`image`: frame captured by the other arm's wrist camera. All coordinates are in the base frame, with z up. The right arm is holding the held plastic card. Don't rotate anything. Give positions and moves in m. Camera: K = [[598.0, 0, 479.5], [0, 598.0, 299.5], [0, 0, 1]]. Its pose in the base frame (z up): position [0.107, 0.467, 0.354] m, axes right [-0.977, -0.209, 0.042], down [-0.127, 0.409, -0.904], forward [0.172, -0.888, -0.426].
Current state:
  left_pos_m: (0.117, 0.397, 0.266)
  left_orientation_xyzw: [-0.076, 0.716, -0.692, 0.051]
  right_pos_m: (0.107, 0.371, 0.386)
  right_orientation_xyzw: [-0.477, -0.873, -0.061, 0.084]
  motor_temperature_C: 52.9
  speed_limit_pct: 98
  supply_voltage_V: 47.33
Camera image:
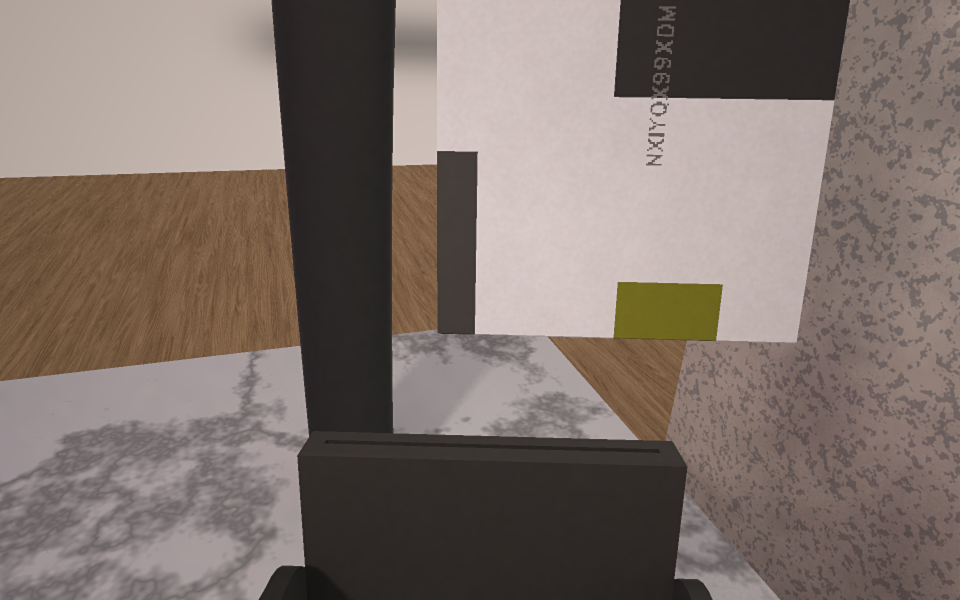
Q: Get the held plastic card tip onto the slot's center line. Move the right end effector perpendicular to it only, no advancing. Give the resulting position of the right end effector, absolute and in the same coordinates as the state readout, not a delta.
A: (0.125, 0.374, 0.385)

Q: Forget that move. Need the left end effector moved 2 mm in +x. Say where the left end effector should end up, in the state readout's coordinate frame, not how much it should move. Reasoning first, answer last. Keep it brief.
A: Now at (0.117, 0.397, 0.266)
Move by (0.002, 0.000, 0.000)
x: 0.117 + 0.002 = 0.119
y: 0.397 + 0.000 = 0.397
z: 0.266 + 0.000 = 0.266
Final answer: (0.119, 0.397, 0.266)
